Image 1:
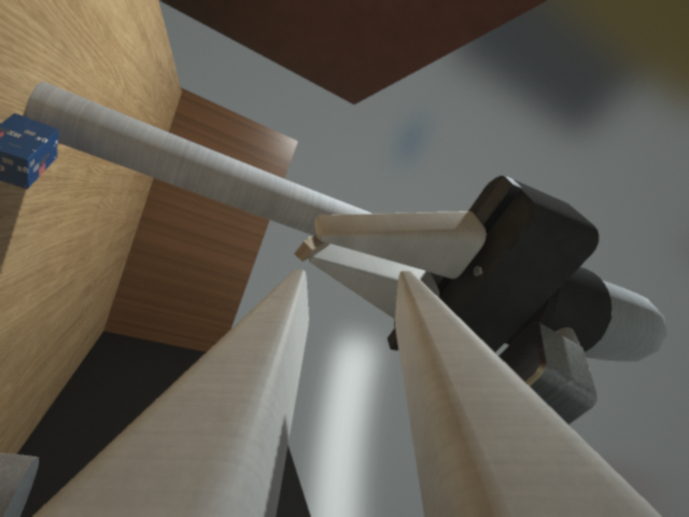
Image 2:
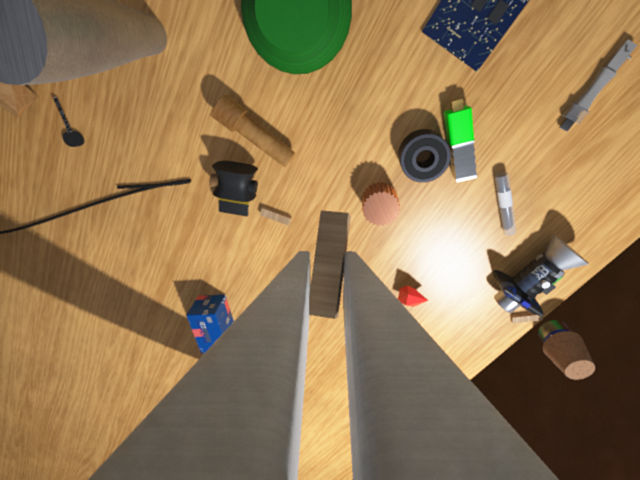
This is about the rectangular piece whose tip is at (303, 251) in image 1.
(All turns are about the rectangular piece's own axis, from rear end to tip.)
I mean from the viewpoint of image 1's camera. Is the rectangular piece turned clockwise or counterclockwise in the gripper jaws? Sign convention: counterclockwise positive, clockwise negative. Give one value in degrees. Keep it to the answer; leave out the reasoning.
-11
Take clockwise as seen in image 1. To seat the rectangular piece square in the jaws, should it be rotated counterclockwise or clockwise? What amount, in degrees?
Counterclockwise, 11°
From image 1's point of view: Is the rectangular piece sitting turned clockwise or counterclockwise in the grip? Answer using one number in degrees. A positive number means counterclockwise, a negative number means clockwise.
-11
